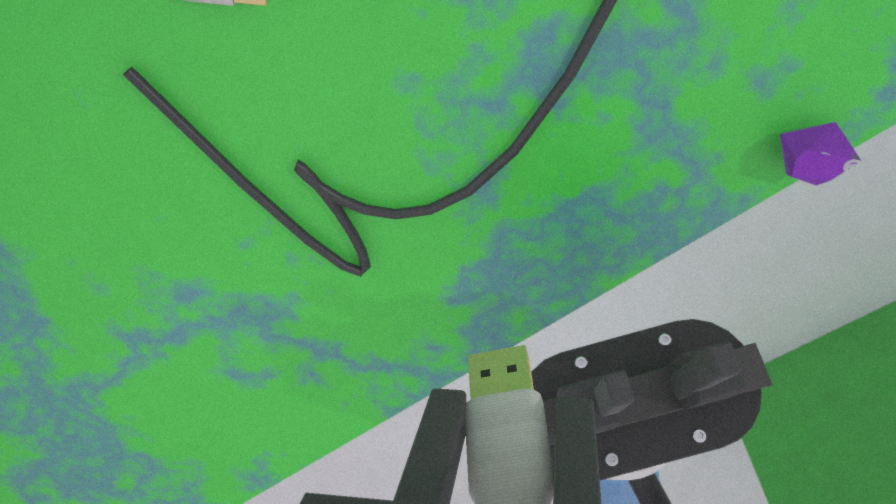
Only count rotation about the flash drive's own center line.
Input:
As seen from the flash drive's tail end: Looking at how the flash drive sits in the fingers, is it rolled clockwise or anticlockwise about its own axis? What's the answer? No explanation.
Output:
anticlockwise

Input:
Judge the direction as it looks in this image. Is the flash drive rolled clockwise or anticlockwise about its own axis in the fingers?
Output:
anticlockwise

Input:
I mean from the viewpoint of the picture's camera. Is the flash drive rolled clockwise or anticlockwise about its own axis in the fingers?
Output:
anticlockwise

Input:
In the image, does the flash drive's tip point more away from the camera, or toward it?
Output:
away

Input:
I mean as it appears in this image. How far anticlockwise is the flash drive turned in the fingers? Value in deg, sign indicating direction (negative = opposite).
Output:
10
